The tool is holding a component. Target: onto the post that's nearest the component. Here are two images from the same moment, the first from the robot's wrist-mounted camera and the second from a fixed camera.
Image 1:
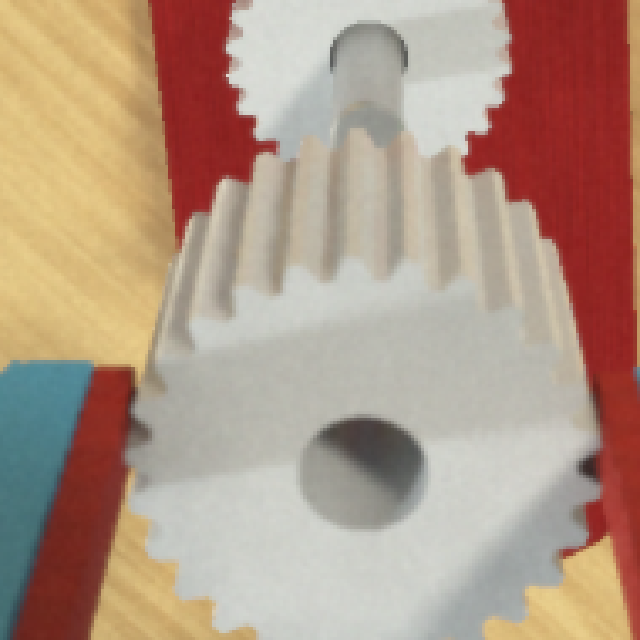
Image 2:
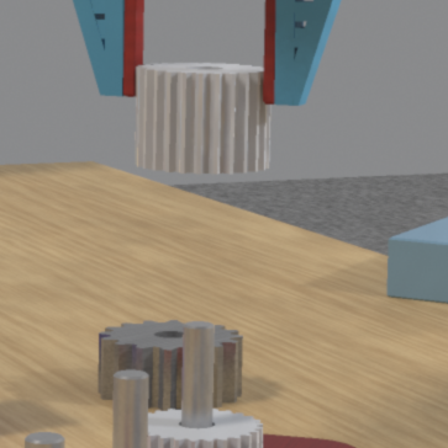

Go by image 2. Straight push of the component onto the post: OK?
Yes. It's lined up and straight, so slide it straight on.
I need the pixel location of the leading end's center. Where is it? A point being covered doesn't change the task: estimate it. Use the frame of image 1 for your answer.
(365, 316)
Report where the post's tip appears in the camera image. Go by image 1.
(367, 138)
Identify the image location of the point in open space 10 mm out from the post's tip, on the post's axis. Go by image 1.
(367, 195)
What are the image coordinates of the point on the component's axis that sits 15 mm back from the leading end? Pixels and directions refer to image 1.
(363, 461)
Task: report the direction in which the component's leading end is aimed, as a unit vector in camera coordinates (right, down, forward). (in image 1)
[0.00, -0.33, 0.95]
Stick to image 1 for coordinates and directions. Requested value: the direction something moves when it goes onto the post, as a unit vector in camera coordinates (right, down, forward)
[0.00, -0.33, 0.95]
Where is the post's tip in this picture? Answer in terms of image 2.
(198, 323)
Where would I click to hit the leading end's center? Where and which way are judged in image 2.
(202, 165)
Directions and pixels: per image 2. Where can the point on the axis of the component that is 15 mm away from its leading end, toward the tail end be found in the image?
(204, 74)
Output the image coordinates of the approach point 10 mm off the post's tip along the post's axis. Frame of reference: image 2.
(200, 264)
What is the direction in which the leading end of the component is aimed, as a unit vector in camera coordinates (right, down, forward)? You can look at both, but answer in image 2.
[-0.02, 0.99, 0.12]
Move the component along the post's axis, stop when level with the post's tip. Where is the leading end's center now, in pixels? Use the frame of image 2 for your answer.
(199, 323)
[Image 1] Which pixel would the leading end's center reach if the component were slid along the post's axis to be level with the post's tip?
(367, 139)
